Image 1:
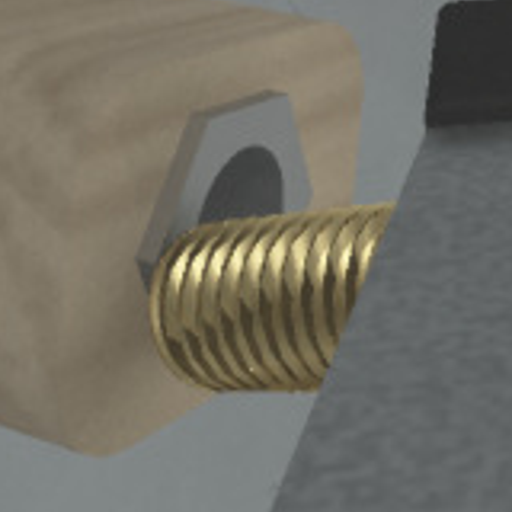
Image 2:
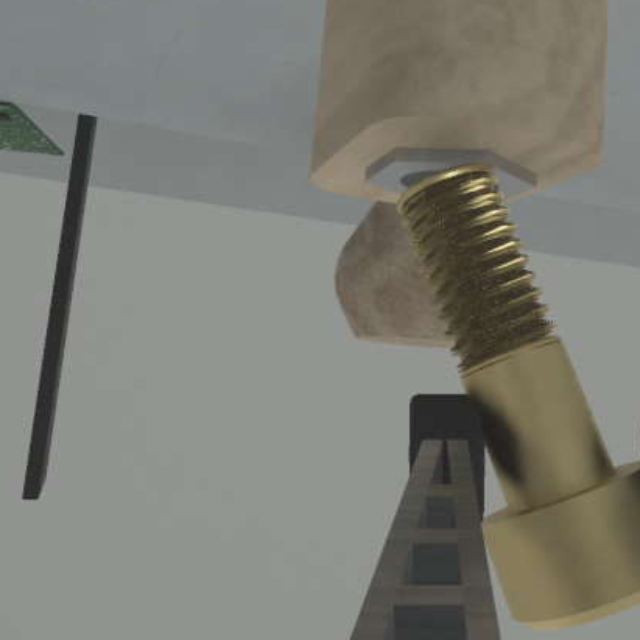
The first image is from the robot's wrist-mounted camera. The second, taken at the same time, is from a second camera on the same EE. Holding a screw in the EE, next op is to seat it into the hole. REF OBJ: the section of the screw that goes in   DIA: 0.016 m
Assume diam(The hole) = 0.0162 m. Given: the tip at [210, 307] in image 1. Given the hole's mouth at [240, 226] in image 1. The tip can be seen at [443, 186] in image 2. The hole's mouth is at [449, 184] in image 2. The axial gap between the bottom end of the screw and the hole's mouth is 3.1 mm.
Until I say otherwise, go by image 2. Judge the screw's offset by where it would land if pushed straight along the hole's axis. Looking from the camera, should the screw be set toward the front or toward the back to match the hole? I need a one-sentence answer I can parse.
It should be set toward the back.

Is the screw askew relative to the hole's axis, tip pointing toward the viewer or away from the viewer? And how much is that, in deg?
Away, 5°

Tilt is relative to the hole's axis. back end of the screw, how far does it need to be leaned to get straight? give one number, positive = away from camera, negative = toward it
+5°

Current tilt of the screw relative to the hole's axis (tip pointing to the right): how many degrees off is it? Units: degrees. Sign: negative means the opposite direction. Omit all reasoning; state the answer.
-24

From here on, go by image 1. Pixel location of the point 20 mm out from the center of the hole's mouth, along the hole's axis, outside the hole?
[420, 273]

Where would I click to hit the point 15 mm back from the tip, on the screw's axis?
[323, 300]

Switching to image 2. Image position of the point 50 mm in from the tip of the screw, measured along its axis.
[571, 513]

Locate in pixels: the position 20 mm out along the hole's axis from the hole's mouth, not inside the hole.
[441, 305]

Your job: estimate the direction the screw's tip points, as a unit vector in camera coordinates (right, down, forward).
[-0.34, -0.91, 0.24]

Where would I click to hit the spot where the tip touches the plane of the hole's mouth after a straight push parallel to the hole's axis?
[444, 166]

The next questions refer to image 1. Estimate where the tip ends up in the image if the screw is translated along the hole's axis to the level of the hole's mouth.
[183, 299]
